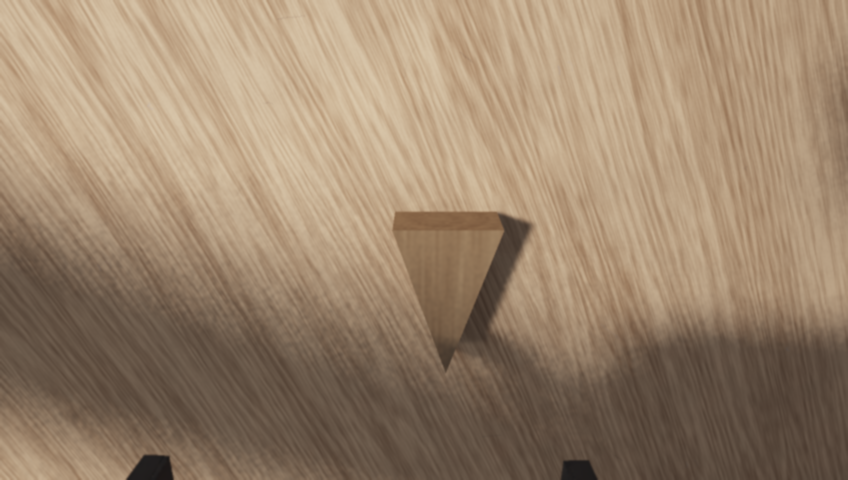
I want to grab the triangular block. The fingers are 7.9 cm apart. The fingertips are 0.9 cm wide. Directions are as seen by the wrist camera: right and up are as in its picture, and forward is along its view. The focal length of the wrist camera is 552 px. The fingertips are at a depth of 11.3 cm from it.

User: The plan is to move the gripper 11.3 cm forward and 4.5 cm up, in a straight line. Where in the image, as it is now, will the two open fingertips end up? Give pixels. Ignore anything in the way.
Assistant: (298, 246) and (491, 249)

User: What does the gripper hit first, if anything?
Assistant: The table
